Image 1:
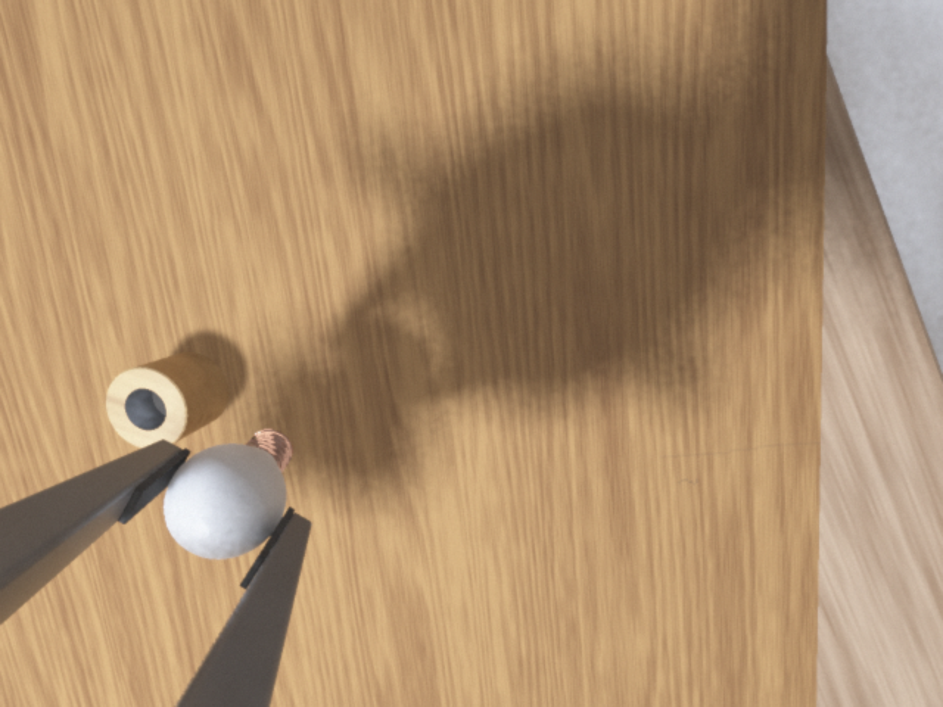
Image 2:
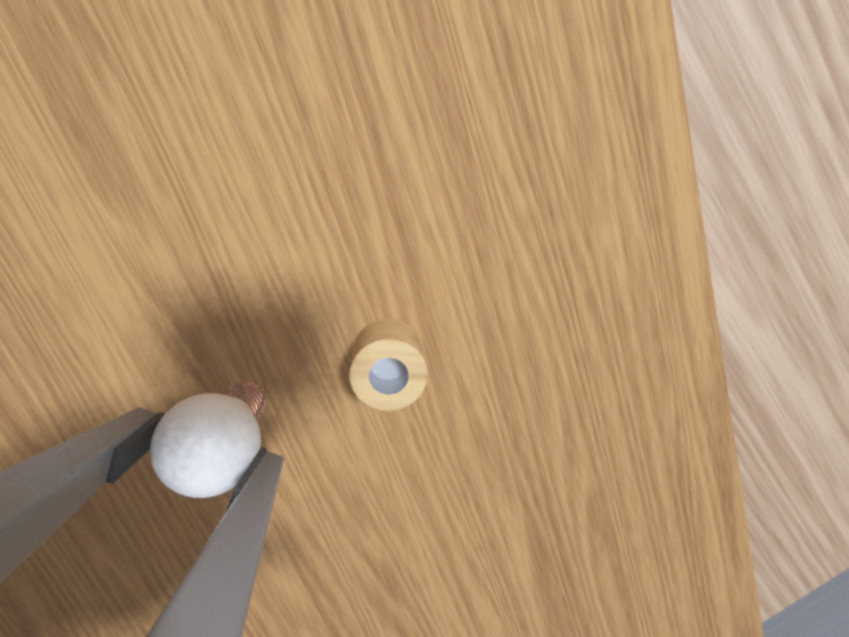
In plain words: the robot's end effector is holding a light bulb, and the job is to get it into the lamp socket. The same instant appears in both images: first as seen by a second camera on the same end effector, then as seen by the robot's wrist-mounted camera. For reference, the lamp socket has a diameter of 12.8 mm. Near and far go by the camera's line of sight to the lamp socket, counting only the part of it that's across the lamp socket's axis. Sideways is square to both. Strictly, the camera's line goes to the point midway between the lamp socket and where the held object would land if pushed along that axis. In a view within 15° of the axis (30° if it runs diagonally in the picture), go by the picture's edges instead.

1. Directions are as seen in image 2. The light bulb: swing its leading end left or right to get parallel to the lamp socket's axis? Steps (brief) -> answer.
Leading end at x=247, y=399
30 mm back along its center line: x=201, y=451
If it were straight, that would be at x=215, y=455
The difference has a component of 13.9 px left
At about 4.41 px/mm, that's 13.9 / 4.41 = 3.2 mm
Its back end leans asin(3.2 / 30) = 6° that way, so its leading end points right
=> Left
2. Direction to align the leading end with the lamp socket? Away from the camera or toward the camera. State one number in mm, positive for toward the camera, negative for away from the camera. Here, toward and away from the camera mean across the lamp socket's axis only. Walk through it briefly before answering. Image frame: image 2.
Image 2: leading end at x=247, y=399, lamp socket at x=388, y=376
Image 1: leading end at x=271, y=448, lamp socket at x=145, y=409
Let g be the gap along the axis, d the offset away from image 2's camera, and s the offset to the right in image 2
s ≈ -39.7 mm
In image 2 it looks 4.2 mm out along the axis: 0.4 g + 0.87 d + 0.29 s = 4.2
In image 1 it looks -21.5 mm out along the axis: 0.64 g - 0.61 d + 0.47 s = -21.5
Solving: g = 8.9 mm, d = 14.0 mm
=> +14.0
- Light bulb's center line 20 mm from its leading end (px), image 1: x=240, y=485
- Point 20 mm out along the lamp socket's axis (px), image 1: x=91, y=433
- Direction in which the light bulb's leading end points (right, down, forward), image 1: [0.01, -0.25, 0.97]
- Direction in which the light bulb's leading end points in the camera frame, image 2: [0.01, -0.25, 0.97]
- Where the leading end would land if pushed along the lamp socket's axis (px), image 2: x=254, y=386
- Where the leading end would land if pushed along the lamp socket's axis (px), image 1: x=285, y=437
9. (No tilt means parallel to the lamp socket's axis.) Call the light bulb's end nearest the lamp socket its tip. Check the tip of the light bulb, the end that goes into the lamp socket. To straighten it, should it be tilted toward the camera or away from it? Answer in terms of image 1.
Toward the camera
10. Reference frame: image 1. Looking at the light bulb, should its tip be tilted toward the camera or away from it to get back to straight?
toward
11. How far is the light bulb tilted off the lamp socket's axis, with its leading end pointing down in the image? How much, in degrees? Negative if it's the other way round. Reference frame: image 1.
-5
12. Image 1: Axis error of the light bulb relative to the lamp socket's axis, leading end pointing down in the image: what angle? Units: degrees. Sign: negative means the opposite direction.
-5
